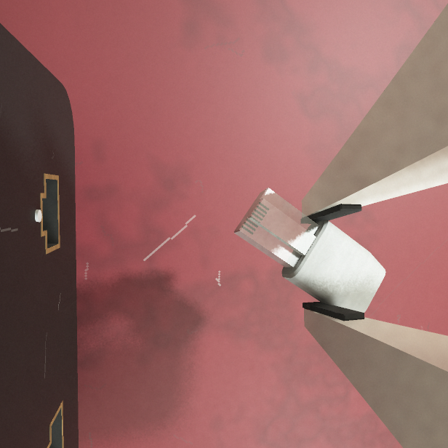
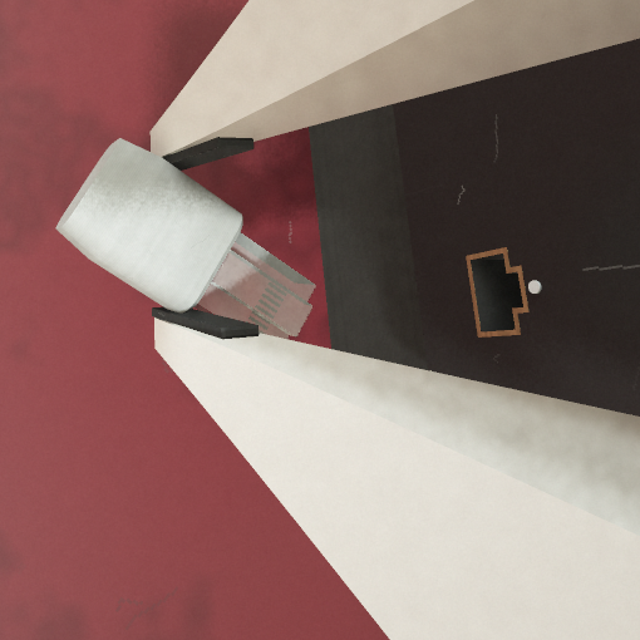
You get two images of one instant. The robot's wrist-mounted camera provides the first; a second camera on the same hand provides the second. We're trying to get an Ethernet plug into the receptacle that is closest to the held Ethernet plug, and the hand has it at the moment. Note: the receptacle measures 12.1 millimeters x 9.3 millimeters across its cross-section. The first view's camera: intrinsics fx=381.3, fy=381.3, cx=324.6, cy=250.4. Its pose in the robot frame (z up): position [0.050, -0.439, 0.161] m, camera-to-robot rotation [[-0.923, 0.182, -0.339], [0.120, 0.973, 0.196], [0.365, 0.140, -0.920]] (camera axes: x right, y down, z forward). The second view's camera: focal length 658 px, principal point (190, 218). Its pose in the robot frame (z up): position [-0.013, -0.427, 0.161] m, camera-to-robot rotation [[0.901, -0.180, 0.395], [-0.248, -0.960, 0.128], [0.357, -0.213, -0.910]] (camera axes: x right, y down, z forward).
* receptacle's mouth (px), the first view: (52, 213)
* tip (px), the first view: (250, 210)
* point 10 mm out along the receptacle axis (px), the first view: (114, 215)
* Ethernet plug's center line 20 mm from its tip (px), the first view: (318, 258)
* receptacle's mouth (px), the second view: (492, 293)
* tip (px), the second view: (287, 318)
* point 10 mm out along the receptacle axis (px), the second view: (443, 294)
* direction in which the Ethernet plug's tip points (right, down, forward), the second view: [0.80, 0.55, 0.24]
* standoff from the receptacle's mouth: 36 mm
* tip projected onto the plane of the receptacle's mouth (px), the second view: (479, 310)
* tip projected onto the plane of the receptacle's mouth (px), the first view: (57, 199)
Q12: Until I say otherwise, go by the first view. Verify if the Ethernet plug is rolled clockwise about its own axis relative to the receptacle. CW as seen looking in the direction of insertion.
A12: yes
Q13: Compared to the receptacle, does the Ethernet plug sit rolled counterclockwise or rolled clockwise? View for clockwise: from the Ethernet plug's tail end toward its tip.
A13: clockwise
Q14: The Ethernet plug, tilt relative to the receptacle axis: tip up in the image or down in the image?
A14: up
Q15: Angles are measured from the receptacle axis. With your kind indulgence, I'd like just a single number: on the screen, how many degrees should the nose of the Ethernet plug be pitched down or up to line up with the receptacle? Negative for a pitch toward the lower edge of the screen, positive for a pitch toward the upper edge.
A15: -33°
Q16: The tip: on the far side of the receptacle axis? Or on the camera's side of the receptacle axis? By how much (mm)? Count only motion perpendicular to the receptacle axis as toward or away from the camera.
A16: 3 mm to the far side
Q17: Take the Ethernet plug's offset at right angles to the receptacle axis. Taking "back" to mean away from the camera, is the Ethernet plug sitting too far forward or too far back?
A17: too far back
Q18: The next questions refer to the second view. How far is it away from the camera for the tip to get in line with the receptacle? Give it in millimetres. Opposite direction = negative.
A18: -3
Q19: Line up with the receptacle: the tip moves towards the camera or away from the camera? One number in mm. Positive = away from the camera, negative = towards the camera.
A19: -3
